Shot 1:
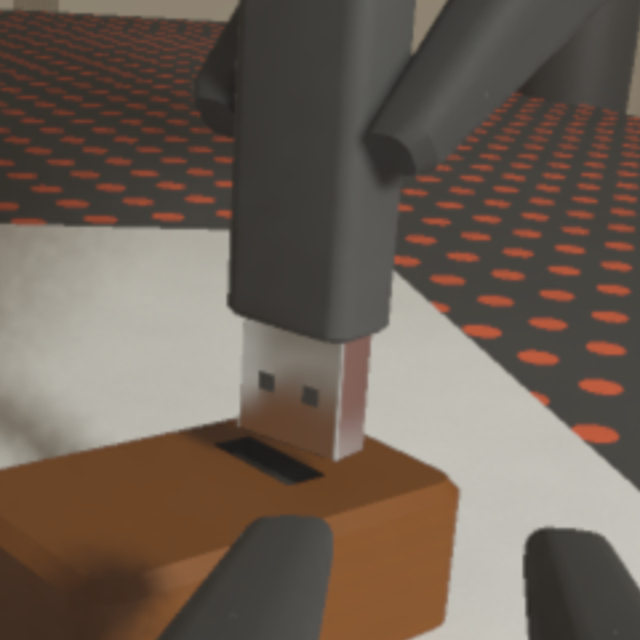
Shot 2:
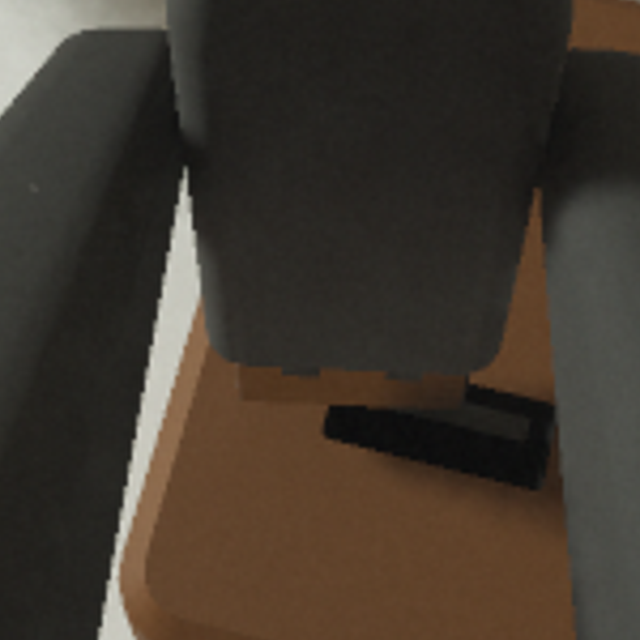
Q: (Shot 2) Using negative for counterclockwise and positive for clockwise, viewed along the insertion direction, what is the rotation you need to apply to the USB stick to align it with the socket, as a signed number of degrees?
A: +12°
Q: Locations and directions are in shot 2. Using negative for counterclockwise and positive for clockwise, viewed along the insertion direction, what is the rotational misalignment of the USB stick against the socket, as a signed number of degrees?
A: -12°
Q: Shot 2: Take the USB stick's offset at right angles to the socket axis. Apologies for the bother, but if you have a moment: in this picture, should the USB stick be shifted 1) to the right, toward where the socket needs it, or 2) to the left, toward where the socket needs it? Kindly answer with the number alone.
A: 1
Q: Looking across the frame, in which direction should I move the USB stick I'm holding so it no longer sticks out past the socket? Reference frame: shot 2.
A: To the right.
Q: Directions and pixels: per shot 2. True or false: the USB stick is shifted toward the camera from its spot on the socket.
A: False
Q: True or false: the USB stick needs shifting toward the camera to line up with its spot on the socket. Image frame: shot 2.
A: True
